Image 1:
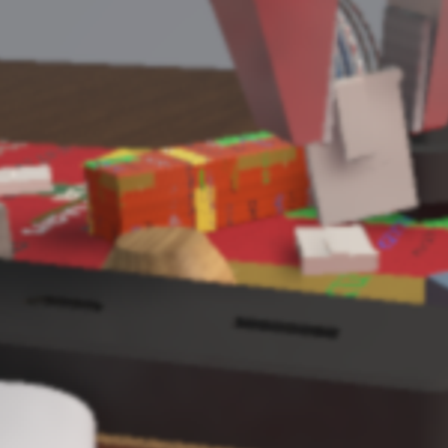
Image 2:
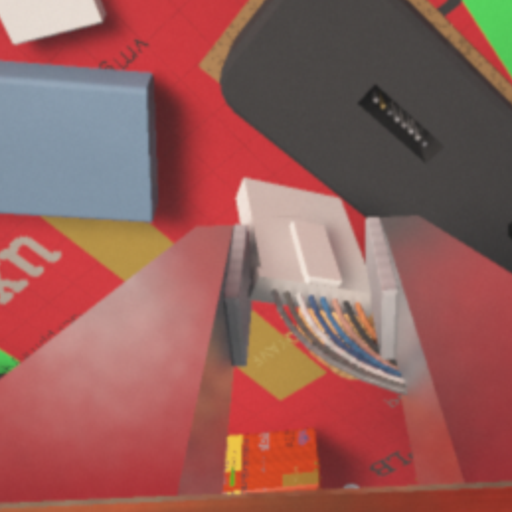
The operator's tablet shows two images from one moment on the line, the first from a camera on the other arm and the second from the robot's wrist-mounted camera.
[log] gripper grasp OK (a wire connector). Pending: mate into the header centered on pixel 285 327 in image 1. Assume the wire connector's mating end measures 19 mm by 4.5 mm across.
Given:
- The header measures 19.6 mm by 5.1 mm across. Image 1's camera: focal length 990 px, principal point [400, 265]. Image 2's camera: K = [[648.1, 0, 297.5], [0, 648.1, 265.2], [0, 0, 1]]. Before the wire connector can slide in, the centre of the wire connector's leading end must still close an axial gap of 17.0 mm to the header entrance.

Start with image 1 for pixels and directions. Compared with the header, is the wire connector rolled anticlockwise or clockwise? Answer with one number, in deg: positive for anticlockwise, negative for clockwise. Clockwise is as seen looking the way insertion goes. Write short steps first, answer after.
Across its leading end, its midline runs from [320, 225] to [413, 204]
Matched to the header, that would run from [320, 220] to [415, 208]
So it's rolled about 21° anticlockwise
Answer: 21

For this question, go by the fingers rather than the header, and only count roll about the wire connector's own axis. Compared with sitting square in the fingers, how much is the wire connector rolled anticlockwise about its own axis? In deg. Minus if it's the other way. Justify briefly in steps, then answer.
Across its leading end, its midline runs from [320, 225] to [413, 204]
Square in the fingers, that would run from [328, 229] to [404, 200]
So it's rolled about 23° clockwise
Answer: -23

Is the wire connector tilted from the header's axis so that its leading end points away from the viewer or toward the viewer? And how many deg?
0°

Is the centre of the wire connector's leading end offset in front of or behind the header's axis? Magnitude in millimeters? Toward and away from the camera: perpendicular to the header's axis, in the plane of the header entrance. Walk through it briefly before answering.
Image 1: leading end at [367, 214], header at [285, 327]
Image 2: leading end at [288, 197], header at [401, 125]
Let g be the gap along the axis, d the offset away from image 1's camera, and s the offset to the right in image 1
s ≈ 13.9 mm
In image 1 it looks 22.7 mm out along the axis: 0.92 g + 0.4 d - 0.02 s = 22.7
In image 2 it looks -23.1 mm across the axis (right is positive): -0.81 d - 0.59 s = -23.1
Solving: g = 17.0 mm, d = 18.4 mm
Answer: 18.4 mm behind

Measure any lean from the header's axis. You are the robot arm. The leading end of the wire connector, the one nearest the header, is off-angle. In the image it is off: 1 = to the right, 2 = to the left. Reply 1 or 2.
1

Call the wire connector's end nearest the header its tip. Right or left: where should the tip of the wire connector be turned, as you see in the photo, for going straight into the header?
left
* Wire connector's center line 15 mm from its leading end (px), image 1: [355, 140]
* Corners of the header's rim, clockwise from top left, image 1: [235, 316], [340, 328], [337, 339], [229, 327]
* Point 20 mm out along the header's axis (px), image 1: [291, 223]
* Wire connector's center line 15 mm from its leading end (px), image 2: [303, 248]
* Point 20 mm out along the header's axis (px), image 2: [413, 168]
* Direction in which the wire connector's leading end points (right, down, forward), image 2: [-0.17, -0.65, 0.74]
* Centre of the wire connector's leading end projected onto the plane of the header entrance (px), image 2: [292, 158]
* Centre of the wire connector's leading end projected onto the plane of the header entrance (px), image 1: [361, 295]
